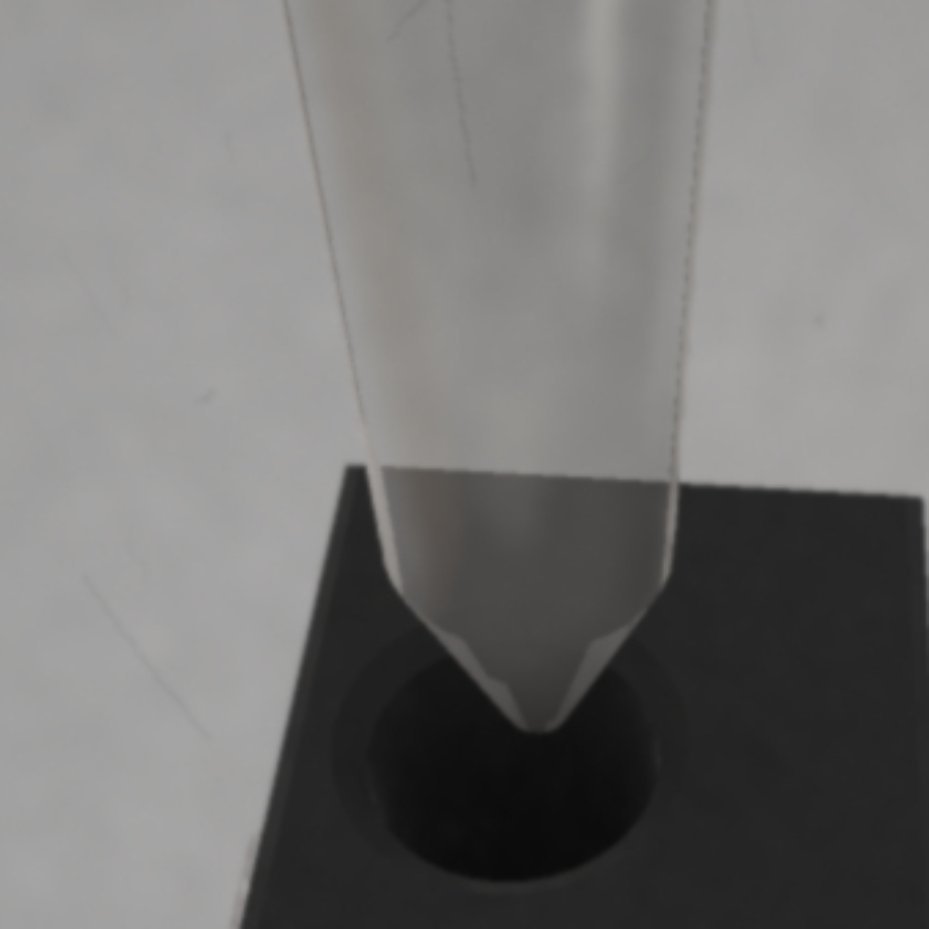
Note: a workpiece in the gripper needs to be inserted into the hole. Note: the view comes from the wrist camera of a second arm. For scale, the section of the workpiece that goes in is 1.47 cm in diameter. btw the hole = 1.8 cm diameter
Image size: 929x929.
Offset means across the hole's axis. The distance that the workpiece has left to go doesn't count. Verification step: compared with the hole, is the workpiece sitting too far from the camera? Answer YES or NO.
YES

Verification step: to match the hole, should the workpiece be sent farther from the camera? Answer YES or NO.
NO

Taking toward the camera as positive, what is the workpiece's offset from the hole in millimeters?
-1.5 mm

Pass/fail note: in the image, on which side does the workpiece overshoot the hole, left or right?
Right

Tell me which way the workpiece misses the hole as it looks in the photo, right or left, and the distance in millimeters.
Right, 1.9 millimeters

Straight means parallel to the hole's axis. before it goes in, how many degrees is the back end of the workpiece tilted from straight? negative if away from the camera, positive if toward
-1.6°

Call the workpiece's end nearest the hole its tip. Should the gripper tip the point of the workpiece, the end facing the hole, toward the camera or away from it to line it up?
Away from it

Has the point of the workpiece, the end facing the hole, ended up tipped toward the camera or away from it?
Toward the camera

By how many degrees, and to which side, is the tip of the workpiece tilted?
3.2° to the left
